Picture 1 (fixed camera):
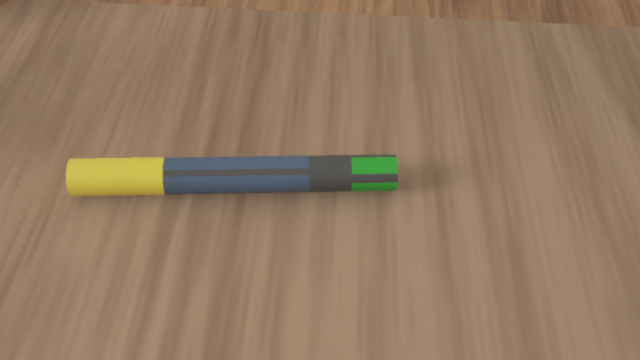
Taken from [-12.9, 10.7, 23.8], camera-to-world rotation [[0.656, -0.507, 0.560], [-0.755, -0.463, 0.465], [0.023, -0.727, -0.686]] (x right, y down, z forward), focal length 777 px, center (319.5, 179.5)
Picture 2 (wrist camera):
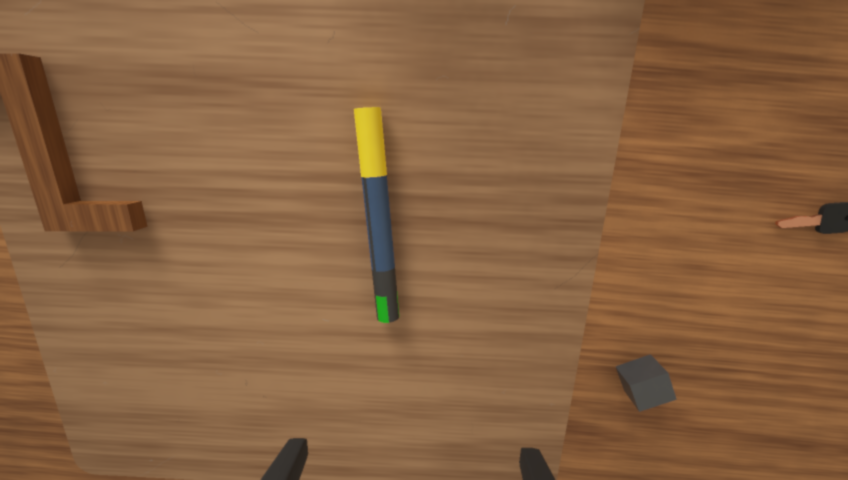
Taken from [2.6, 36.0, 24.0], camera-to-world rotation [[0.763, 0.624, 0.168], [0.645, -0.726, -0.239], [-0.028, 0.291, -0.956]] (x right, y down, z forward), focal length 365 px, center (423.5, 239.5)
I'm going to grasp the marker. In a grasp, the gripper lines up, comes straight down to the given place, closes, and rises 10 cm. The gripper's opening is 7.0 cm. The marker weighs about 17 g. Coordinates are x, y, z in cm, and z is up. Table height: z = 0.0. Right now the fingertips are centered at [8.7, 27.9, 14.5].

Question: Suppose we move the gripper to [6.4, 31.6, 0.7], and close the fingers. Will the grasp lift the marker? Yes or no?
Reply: No

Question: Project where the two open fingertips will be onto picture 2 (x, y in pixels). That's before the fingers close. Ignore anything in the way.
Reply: [380, 220] and [487, 223]

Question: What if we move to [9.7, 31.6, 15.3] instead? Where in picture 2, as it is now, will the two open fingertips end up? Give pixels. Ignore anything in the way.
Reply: [399, 411] and [642, 421]

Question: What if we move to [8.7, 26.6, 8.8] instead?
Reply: [330, 365] and [474, 371]

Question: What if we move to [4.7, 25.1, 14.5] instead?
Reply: [161, 431] and [372, 440]

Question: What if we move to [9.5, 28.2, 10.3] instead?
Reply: [355, 373] and [515, 379]
